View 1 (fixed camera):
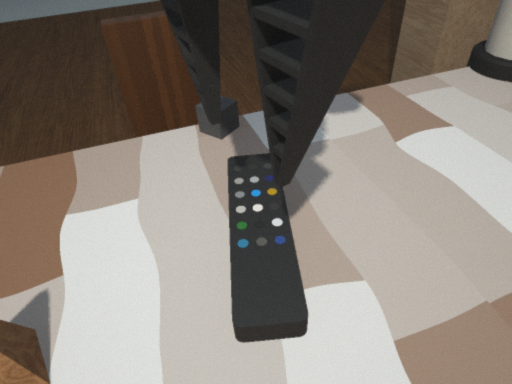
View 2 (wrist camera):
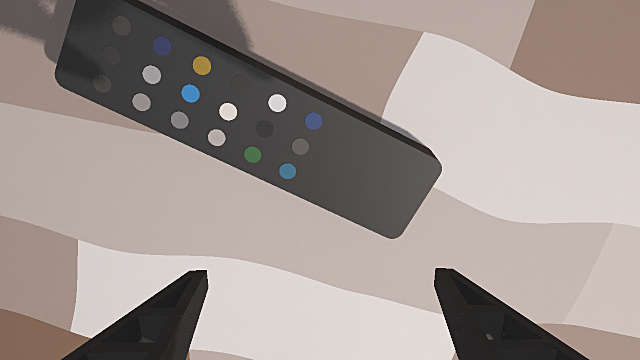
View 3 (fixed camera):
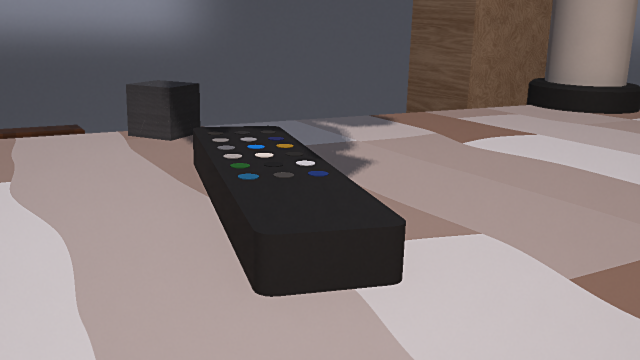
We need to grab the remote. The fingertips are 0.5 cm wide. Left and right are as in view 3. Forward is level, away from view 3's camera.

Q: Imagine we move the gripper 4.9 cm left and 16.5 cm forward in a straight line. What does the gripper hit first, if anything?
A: Nothing
